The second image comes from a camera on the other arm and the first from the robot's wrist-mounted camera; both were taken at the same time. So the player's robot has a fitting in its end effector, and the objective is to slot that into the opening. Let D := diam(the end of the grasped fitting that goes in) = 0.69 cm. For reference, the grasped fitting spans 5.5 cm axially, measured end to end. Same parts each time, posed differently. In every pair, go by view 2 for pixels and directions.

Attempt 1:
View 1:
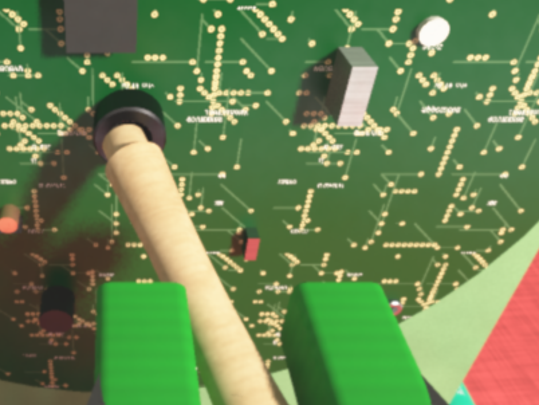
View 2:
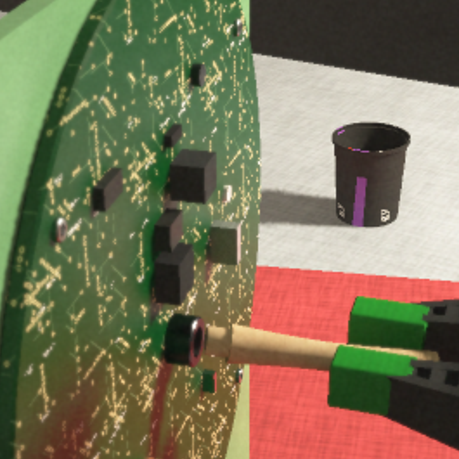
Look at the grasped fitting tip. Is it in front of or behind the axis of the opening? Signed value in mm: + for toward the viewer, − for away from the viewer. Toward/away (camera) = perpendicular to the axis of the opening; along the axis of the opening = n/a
2.0
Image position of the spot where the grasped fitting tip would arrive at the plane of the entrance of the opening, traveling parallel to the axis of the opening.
(196, 339)

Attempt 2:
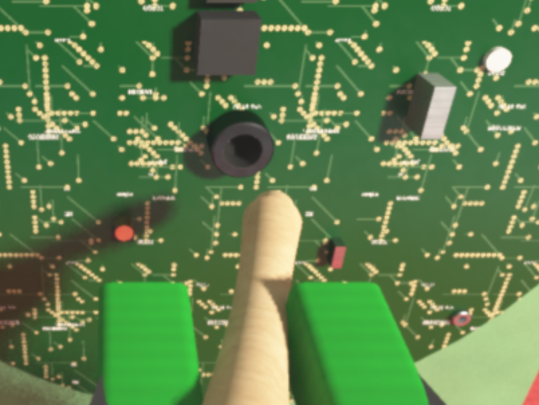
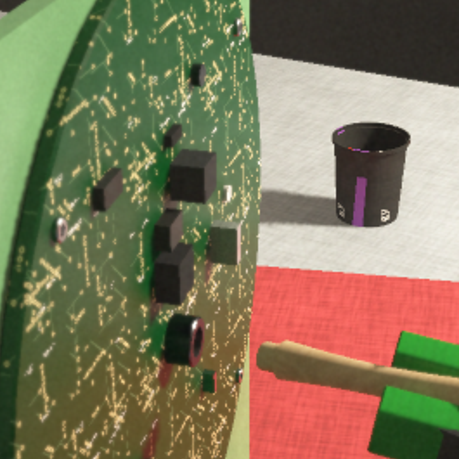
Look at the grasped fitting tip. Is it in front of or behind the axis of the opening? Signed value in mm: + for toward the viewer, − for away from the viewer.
-3.8
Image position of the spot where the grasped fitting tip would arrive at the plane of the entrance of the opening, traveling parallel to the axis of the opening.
(201, 346)

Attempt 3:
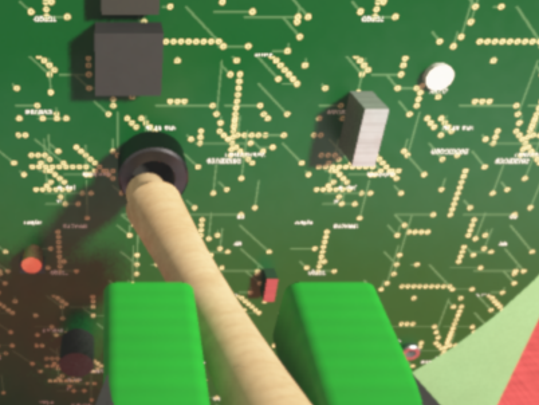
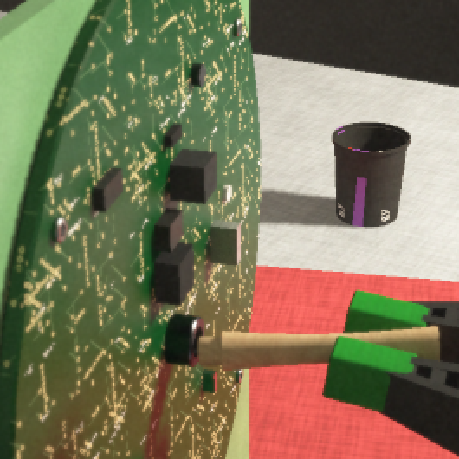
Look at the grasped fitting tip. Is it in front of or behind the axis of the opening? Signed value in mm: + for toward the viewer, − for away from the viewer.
0.4
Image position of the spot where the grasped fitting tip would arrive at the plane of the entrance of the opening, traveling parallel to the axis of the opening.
(196, 351)

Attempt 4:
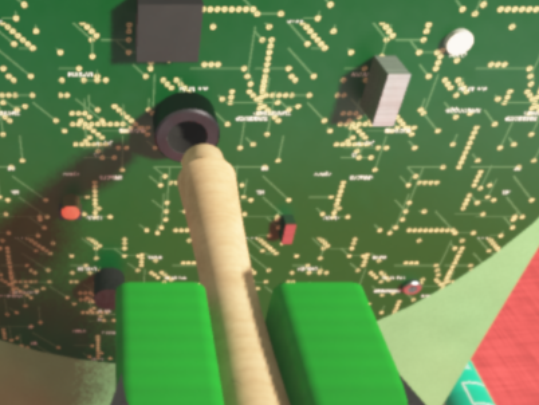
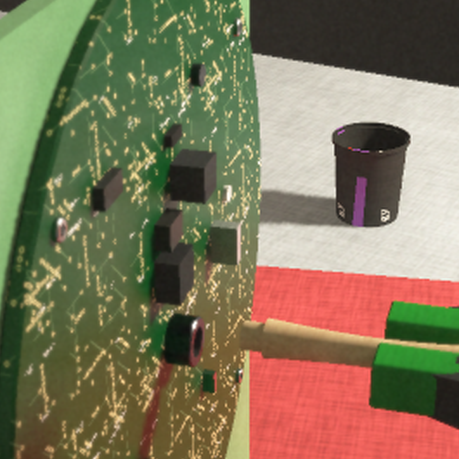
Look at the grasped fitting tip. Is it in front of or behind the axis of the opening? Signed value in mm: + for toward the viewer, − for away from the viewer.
0.7
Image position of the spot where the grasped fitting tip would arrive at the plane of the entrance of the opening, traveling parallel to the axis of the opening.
(199, 328)

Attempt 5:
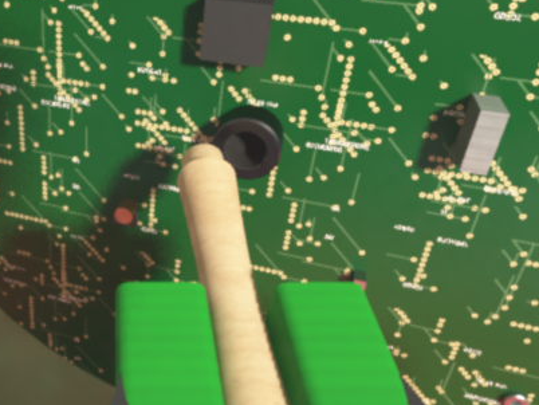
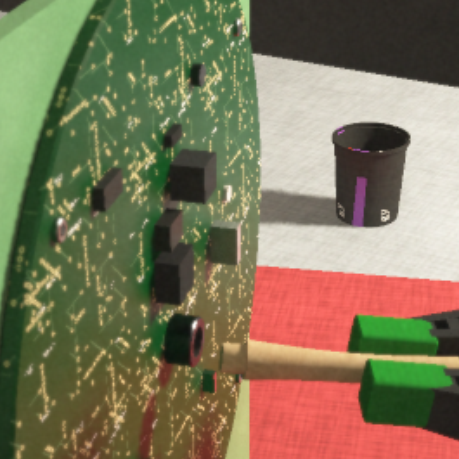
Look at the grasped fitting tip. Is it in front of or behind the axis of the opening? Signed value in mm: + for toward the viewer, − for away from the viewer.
5.8
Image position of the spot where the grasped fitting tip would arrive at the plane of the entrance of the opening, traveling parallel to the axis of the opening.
(189, 353)

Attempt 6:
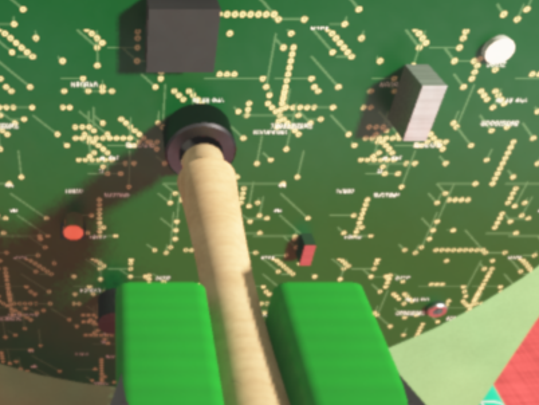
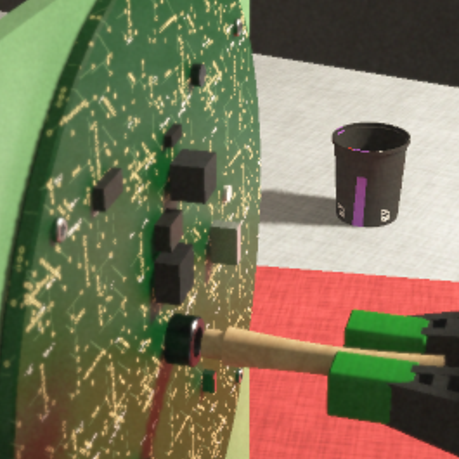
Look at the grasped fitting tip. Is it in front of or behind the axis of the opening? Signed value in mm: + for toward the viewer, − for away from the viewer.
0.0
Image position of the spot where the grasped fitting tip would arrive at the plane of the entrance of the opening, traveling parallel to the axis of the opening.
(197, 342)
